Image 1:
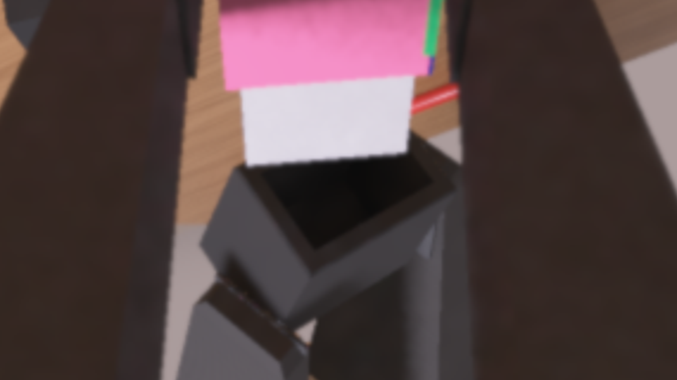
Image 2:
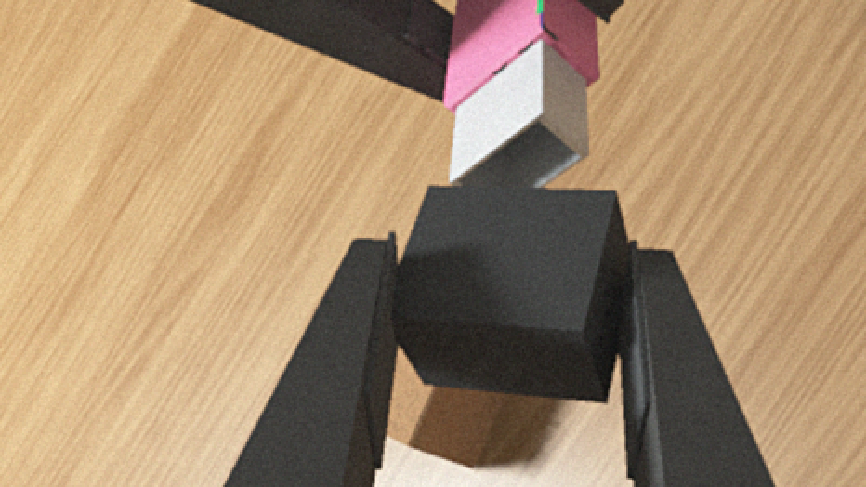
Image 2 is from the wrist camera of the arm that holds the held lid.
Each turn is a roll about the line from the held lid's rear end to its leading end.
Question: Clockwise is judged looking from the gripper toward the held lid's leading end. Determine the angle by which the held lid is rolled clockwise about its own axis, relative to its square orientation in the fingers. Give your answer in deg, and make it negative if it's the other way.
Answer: -16
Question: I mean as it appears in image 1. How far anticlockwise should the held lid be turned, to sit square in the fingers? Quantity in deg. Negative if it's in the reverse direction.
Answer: +16
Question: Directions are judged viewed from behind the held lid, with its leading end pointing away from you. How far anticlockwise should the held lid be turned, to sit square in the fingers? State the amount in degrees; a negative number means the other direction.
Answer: -16
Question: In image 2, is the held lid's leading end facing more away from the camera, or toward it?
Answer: away
